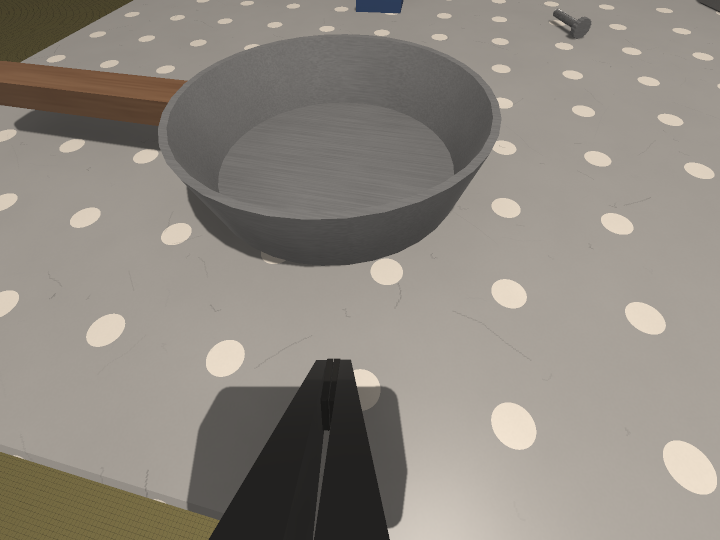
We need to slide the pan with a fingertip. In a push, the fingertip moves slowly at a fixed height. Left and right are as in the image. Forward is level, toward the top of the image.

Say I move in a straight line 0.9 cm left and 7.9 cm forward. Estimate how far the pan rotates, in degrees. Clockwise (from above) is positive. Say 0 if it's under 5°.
0
